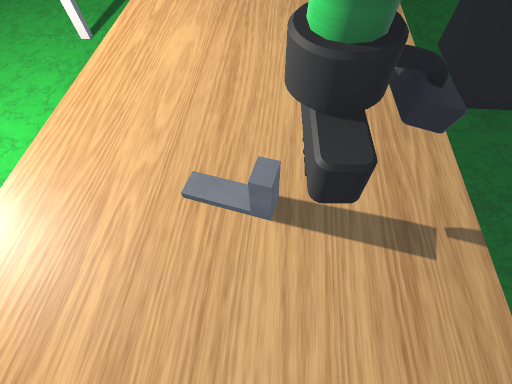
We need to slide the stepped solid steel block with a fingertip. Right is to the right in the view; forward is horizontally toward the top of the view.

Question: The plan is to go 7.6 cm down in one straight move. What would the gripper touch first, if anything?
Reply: The table
